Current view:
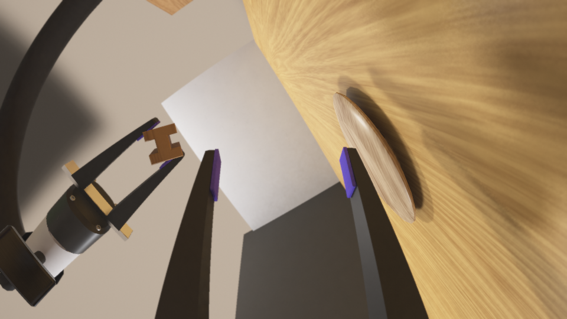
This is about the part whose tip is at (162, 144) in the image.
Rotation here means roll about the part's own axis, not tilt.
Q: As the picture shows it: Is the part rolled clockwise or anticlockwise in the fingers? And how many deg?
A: 23.6 deg clockwise
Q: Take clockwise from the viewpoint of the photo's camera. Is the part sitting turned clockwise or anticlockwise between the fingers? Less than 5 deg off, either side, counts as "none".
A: Clockwise
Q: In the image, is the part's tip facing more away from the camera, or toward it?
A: Toward
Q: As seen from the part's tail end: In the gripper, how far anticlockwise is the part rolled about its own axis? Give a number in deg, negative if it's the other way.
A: +23.6
